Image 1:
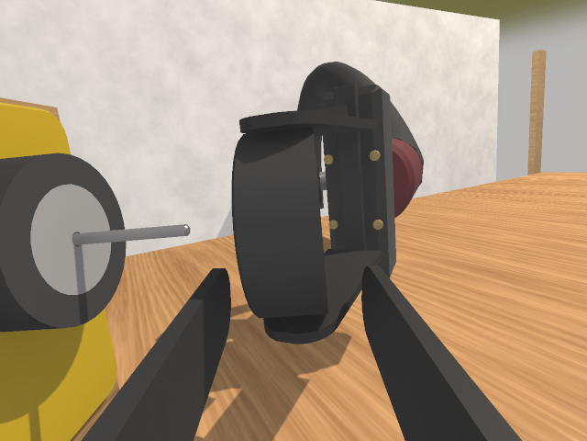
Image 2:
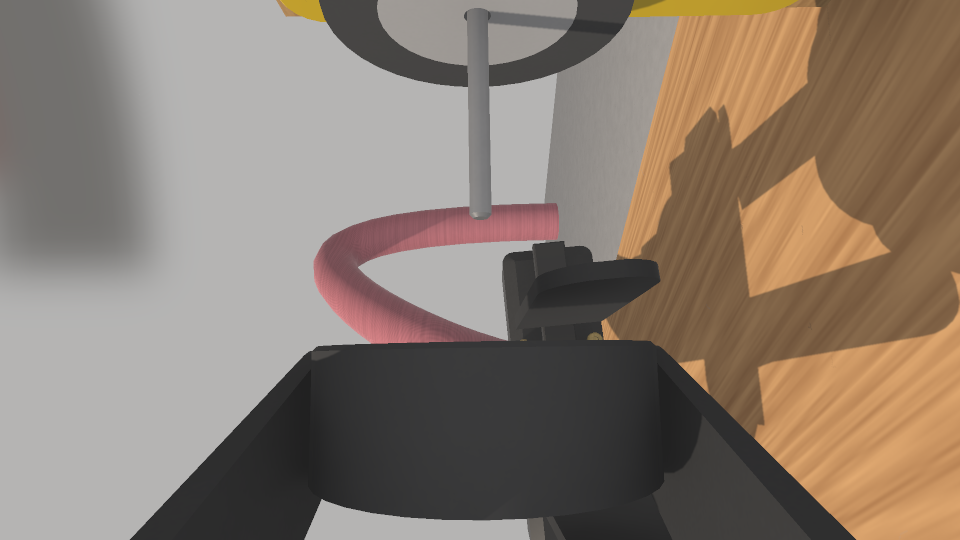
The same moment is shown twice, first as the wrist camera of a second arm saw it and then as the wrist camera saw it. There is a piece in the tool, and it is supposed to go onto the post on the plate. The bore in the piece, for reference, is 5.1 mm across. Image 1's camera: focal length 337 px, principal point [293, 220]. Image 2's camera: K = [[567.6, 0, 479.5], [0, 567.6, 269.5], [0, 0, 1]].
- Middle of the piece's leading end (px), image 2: [483, 344]
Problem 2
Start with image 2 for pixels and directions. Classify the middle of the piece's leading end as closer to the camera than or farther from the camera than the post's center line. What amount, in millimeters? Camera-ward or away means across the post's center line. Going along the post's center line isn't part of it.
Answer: Farther, 1.2 mm
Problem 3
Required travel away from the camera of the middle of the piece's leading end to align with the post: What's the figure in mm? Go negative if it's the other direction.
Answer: -1.2
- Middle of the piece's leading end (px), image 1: [254, 225]
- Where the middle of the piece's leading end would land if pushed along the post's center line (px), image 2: [481, 219]
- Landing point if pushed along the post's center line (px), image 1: [187, 231]
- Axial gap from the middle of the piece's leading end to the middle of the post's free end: 22.4 mm
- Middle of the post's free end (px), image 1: [188, 229]
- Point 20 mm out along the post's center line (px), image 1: [248, 225]
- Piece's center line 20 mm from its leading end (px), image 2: [485, 462]
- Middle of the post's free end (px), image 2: [480, 218]
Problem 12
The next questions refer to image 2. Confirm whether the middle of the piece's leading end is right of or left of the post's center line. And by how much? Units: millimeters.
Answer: Right, 0.1 mm
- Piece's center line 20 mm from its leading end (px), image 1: [316, 220]
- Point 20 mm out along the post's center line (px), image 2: [482, 330]
